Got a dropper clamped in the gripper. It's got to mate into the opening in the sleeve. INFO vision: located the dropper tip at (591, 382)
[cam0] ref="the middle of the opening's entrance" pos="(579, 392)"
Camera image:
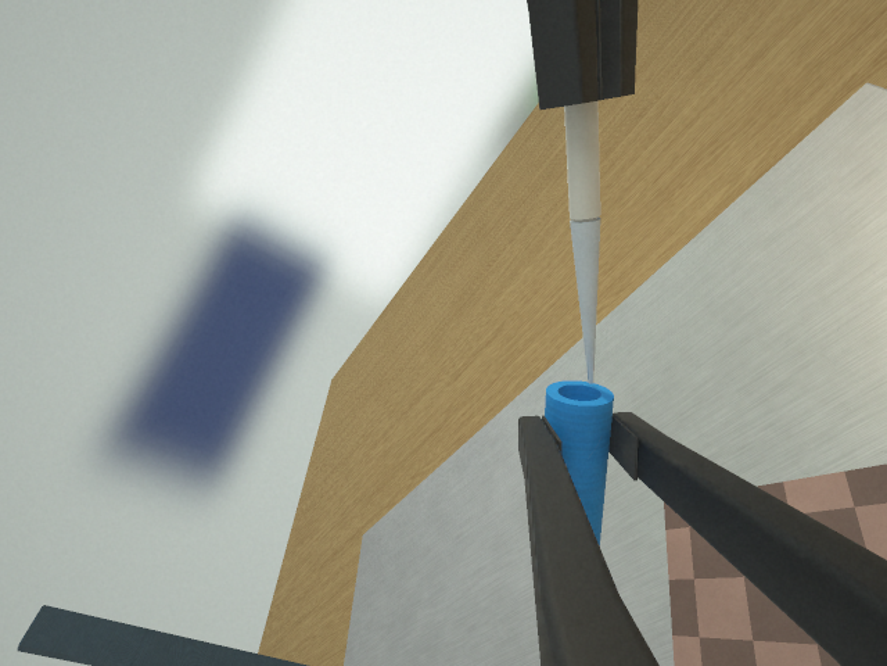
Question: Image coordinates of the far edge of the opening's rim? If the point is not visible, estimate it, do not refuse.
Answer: (580, 384)

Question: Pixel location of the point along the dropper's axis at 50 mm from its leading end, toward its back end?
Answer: (585, 232)

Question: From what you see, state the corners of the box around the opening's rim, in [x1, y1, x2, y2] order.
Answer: [557, 384, 601, 400]

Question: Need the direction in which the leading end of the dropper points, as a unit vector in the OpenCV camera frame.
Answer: [0.15, 0.91, 0.39]

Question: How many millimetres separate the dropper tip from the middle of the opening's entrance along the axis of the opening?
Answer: 1.6 mm

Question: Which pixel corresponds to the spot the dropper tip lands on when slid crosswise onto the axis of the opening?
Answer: (579, 387)

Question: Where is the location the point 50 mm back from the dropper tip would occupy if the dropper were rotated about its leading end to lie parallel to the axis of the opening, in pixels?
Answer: (603, 227)

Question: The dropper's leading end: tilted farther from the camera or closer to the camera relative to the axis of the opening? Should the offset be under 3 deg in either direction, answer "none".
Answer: farther

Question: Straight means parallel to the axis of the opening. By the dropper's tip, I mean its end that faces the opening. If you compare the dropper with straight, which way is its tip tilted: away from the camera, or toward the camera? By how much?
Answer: Away from the camera, 10 degrees

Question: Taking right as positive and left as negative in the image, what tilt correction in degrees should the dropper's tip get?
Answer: -6°

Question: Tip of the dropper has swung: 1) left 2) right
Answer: 2

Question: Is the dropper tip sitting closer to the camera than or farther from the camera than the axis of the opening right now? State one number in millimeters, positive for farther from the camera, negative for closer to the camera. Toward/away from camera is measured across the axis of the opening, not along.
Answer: 5.8

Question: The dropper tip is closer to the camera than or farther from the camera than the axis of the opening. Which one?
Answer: farther
